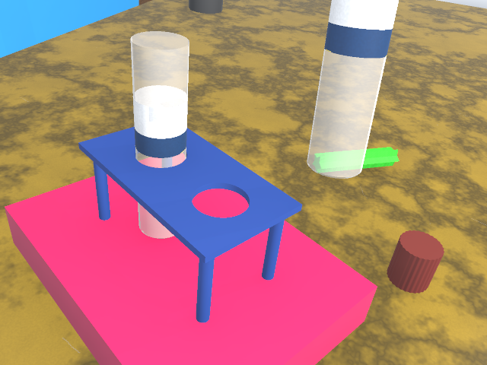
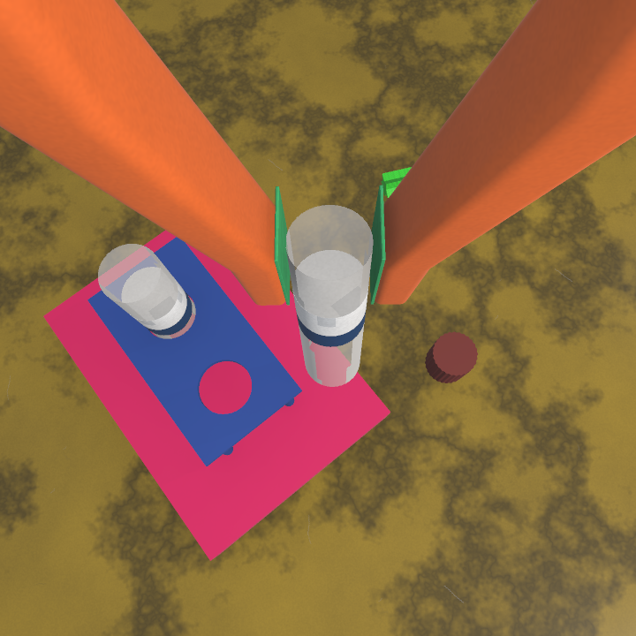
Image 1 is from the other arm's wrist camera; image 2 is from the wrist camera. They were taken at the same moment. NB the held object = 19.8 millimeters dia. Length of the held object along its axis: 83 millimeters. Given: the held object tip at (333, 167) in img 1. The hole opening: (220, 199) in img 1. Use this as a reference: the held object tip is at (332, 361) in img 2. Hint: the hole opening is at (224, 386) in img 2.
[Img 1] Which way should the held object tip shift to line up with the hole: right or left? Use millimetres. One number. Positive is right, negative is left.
-37.9
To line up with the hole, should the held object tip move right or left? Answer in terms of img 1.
left
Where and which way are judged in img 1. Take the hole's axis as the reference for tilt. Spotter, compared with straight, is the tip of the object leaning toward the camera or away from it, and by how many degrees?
Toward the camera, 7°
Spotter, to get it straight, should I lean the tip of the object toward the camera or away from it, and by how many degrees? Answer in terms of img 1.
Away from the camera, 7°
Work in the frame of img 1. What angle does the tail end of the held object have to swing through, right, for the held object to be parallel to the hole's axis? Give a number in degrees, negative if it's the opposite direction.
2
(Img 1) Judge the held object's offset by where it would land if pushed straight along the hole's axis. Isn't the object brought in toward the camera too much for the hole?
No
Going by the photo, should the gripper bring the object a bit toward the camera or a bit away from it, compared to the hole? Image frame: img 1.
A bit toward the camera, 16.5 mm.
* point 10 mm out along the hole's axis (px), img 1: (222, 175)
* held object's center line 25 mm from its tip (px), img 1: (346, 100)
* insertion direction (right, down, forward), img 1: [-0.10, 0.82, 0.56]
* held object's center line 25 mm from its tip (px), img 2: (331, 335)
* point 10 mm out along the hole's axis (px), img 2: (219, 382)
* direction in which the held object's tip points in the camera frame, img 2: [0.03, 0.40, 0.92]
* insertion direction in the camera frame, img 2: [0.02, 0.27, 0.96]
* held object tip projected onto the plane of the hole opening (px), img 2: (332, 366)
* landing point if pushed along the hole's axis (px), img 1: (327, 191)
